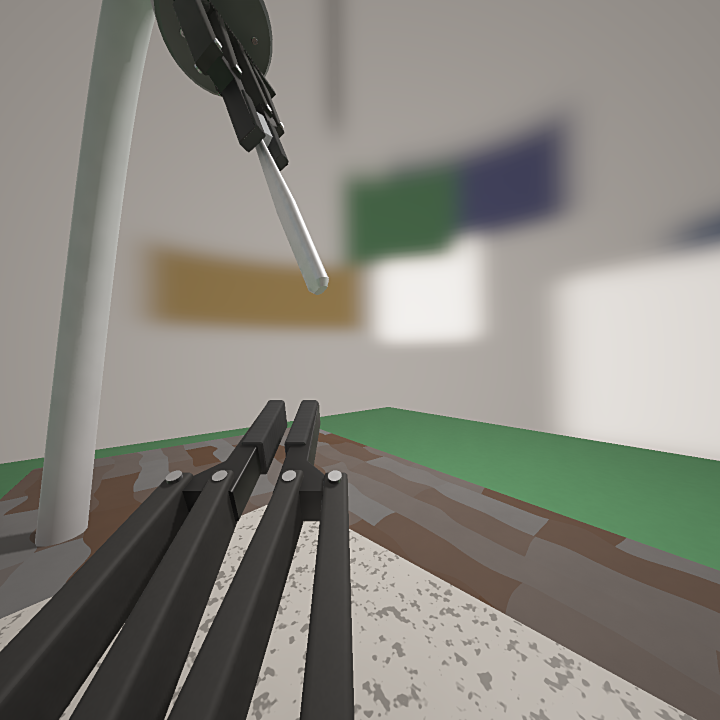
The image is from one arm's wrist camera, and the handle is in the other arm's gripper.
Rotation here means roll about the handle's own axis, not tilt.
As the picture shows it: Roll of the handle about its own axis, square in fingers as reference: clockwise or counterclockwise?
Counterclockwise
